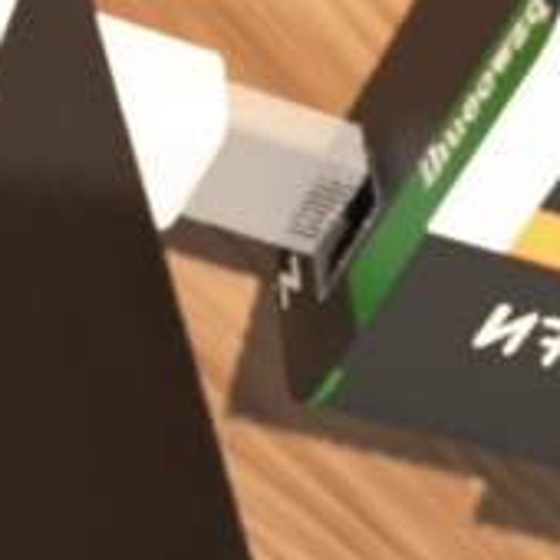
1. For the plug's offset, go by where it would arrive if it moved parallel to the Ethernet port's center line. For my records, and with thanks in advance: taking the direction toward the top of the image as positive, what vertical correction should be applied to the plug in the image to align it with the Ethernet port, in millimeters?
-2.9 mm
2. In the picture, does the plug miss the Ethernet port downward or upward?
It misses upward in the picture.
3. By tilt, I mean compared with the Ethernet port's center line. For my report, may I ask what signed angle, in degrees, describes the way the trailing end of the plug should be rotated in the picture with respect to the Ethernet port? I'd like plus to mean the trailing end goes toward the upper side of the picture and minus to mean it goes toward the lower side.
-2°
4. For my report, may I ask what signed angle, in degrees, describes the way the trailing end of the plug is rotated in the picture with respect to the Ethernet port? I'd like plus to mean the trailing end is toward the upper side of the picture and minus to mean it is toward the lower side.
+2°
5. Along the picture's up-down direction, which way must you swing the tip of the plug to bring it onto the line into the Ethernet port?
Upward
